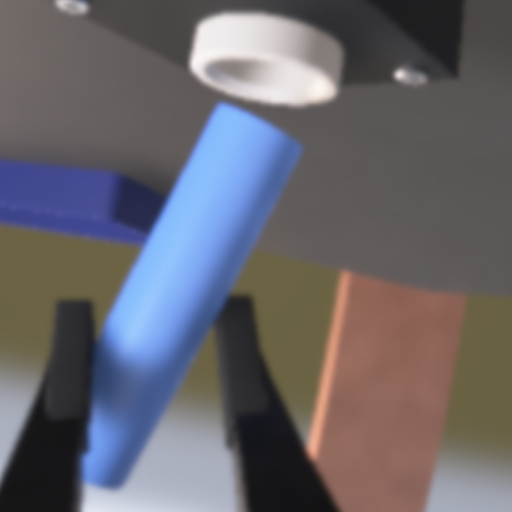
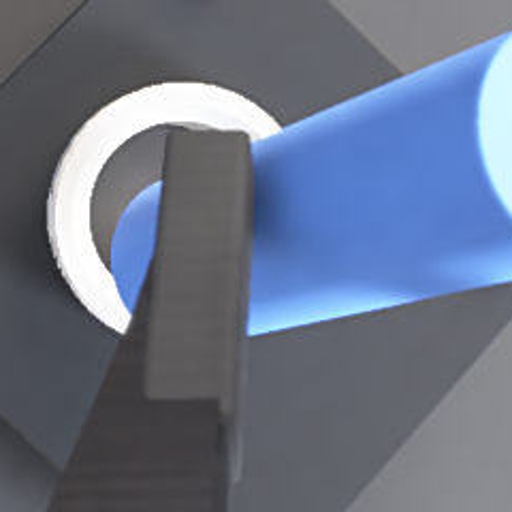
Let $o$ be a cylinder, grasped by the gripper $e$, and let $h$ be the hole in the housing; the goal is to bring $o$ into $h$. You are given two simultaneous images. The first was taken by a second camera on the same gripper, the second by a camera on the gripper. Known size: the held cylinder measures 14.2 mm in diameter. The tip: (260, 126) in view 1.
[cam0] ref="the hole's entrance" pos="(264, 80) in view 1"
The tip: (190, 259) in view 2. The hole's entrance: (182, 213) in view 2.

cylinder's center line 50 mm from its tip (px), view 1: (107, 420)
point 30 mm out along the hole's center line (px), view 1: (229, 272)
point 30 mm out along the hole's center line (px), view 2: (229, 225)
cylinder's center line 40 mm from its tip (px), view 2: (426, 185)
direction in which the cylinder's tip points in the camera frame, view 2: [-0.47, 0.29, 0.83]
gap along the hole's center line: 8.3 mm
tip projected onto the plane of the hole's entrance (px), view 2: (179, 254)
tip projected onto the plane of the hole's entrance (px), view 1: (269, 74)
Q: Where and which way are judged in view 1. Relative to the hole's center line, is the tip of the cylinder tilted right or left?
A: right
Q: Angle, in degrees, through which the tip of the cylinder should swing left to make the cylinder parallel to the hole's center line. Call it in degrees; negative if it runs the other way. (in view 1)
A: +16.9
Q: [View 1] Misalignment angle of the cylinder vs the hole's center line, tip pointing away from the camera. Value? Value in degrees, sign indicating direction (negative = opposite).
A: -8.2
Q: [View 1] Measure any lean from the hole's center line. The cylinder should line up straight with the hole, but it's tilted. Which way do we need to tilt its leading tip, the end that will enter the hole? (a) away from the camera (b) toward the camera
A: a
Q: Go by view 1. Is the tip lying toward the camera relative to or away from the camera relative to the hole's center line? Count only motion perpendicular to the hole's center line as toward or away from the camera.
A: toward
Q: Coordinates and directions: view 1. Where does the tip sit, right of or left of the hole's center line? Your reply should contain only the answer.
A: right
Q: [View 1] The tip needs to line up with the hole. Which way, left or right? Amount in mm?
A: left, 0.7 mm
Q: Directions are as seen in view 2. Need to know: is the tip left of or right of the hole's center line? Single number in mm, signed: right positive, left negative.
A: -0.3
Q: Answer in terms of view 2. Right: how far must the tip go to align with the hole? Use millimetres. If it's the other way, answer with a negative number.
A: +0.3
